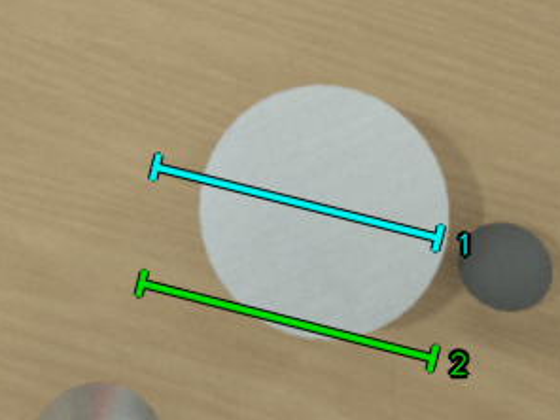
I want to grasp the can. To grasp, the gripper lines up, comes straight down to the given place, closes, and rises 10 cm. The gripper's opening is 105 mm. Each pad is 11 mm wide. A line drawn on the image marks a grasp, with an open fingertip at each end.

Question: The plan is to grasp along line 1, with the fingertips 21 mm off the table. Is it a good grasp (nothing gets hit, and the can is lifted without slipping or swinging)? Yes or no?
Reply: Yes
